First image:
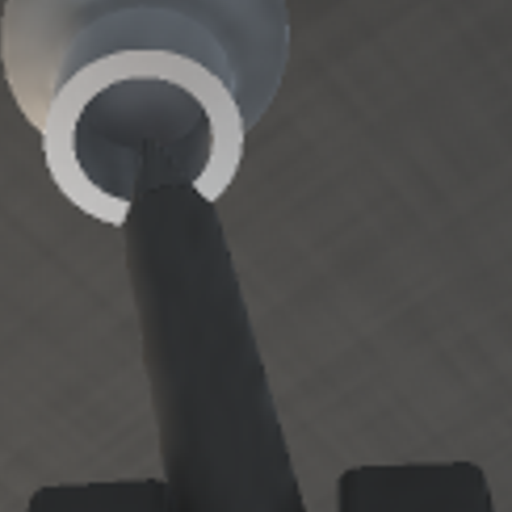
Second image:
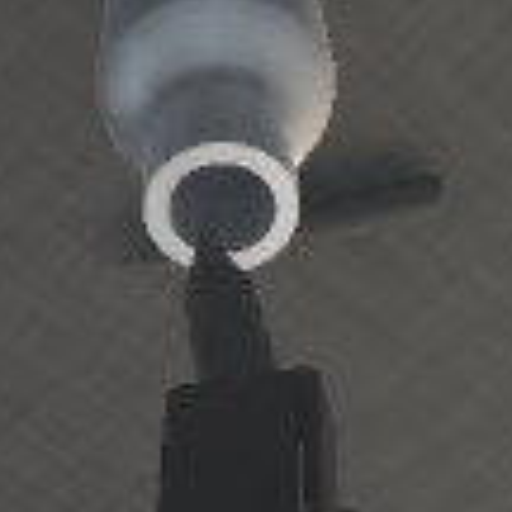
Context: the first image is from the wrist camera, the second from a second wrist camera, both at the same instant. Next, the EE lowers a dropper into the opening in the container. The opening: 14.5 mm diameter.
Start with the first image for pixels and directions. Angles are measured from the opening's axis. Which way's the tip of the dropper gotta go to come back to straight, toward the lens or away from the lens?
Away
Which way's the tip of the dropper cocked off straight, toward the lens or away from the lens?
Toward
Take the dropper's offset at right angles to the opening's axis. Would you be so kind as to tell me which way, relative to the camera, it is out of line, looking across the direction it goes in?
Toward the camera
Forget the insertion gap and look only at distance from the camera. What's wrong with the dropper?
Too close to the camera.
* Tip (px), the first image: (150, 144)
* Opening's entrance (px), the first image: (143, 141)
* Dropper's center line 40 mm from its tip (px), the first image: (212, 405)
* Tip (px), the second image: (204, 235)
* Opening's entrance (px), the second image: (221, 209)
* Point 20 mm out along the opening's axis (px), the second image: (226, 299)
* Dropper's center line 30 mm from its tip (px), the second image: (234, 358)
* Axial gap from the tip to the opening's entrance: 7 mm
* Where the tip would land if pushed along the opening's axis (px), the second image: (203, 207)
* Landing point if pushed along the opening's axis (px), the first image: (150, 120)
